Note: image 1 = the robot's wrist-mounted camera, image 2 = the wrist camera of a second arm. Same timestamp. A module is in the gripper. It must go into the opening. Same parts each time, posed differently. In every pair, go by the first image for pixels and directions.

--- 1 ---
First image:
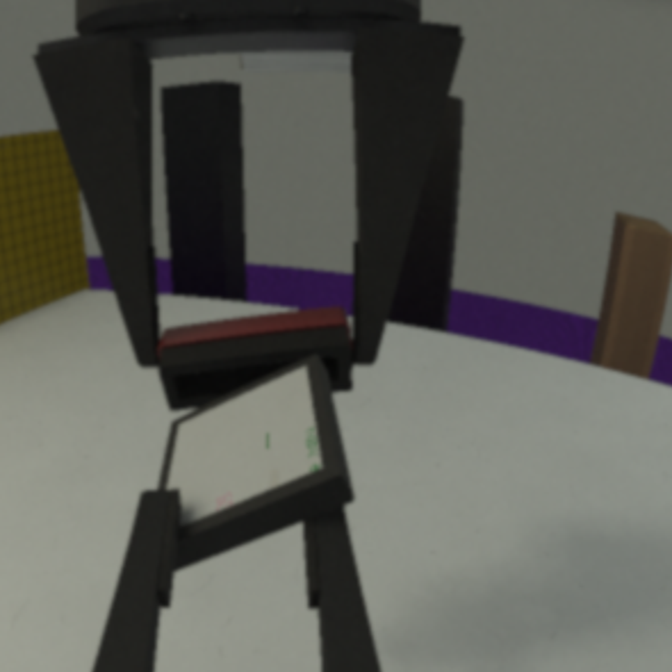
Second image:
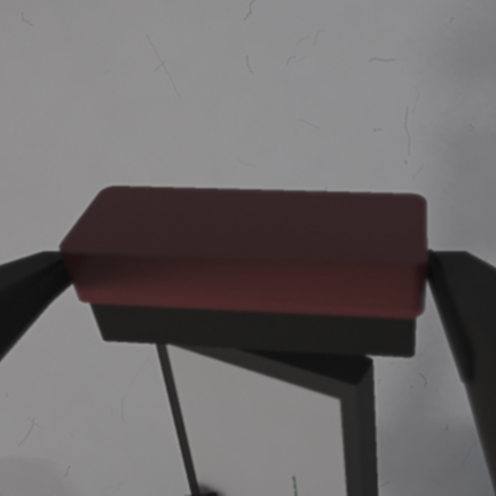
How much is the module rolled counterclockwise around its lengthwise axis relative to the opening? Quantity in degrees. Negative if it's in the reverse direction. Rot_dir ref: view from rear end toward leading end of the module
19
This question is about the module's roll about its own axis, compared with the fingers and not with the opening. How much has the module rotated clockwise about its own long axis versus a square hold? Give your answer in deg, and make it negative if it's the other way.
-28
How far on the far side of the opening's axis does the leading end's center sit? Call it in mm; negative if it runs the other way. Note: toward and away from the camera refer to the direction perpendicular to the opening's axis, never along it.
1.9
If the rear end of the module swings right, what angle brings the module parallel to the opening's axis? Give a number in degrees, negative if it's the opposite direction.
0
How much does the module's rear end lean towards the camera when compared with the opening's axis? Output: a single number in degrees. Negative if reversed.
7
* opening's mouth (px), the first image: x=256, y=378

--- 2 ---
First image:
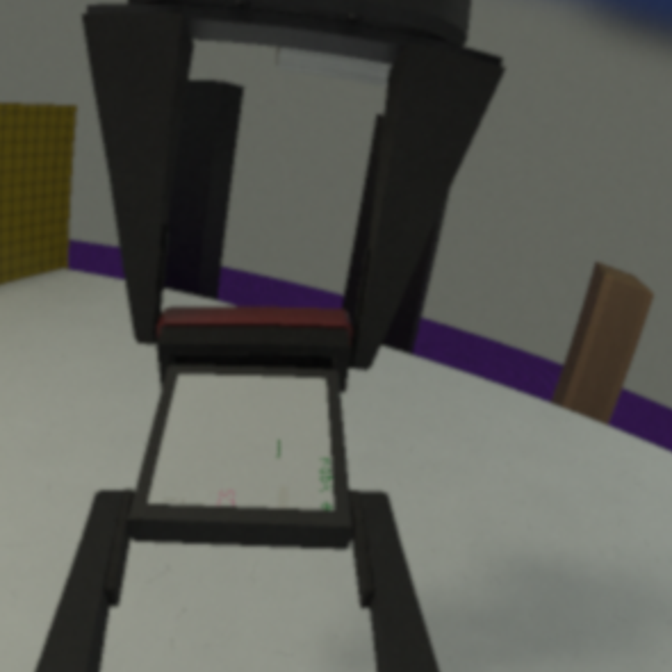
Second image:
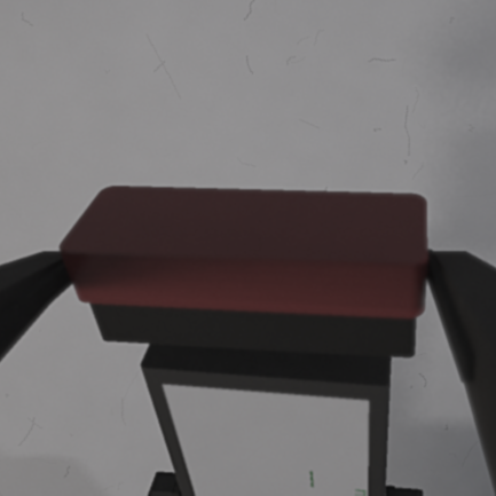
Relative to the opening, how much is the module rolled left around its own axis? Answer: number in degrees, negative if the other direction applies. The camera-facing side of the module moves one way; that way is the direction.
0
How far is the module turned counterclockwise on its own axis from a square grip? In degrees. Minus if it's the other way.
0
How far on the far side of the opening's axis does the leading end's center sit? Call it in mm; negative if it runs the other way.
-2.8
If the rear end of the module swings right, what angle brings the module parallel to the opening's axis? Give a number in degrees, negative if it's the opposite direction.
1
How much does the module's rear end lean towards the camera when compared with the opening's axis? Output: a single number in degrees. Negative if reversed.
-2
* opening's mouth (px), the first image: x=253, y=368

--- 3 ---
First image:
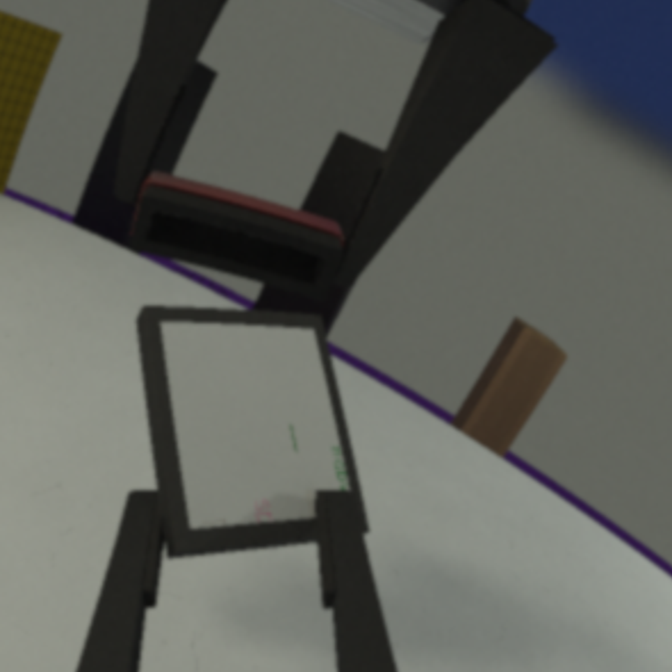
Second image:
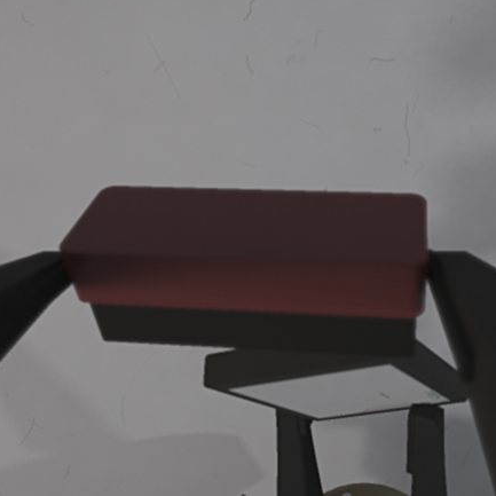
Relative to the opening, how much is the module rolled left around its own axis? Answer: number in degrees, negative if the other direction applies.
-3
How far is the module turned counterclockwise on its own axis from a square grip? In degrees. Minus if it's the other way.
-23
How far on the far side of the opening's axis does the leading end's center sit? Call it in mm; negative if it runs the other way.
11.2
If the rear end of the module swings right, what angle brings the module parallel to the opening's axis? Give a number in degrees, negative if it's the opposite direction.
-12
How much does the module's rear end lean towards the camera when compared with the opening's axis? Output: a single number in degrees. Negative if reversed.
-32
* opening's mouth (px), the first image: x=236, y=247
